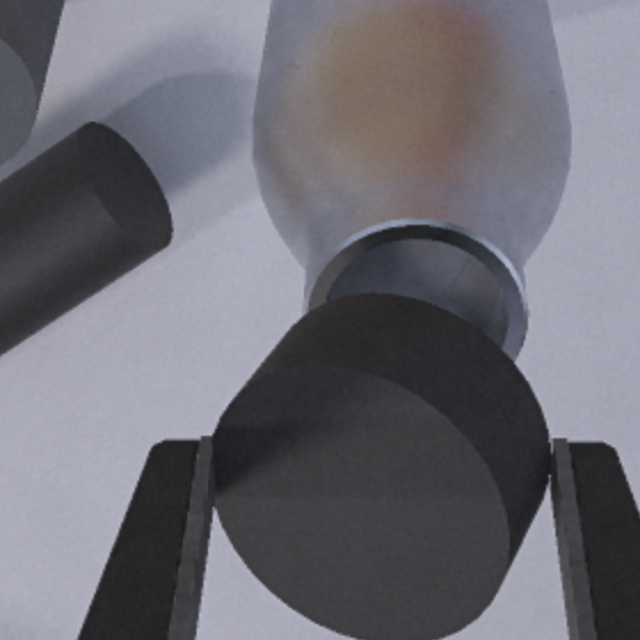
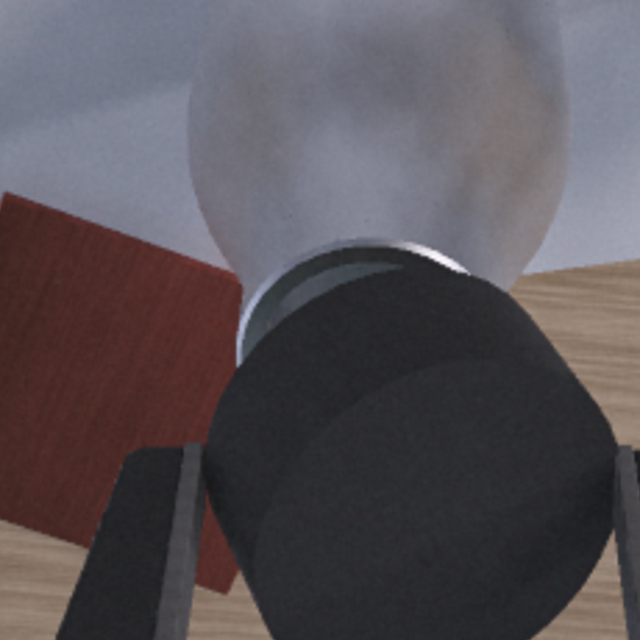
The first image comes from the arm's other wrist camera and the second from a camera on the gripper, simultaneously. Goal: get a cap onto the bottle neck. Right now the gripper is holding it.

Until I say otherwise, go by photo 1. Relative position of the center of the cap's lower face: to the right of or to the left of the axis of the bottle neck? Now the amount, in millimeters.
1.2 mm left

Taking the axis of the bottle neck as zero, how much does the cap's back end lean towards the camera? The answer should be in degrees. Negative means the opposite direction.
+1.2

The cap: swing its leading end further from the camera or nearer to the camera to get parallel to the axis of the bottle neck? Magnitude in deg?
1.2° nearer

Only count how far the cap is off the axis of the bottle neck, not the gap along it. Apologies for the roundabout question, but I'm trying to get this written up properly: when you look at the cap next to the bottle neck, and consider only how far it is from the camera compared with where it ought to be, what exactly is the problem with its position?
It's too far from the camera
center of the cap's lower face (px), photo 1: (406, 427)
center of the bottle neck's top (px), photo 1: (415, 320)
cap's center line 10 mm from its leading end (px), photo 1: (370, 482)
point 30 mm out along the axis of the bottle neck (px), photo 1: (419, 491)
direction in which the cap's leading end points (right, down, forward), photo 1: [0.36, -0.33, 0.87]
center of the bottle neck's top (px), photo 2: (372, 359)
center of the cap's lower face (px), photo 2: (381, 427)
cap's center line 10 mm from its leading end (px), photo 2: (424, 497)
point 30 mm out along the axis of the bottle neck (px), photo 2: (364, 573)
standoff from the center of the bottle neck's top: 15.1 mm
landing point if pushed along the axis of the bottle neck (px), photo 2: (384, 328)
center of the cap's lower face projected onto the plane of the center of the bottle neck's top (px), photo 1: (405, 345)
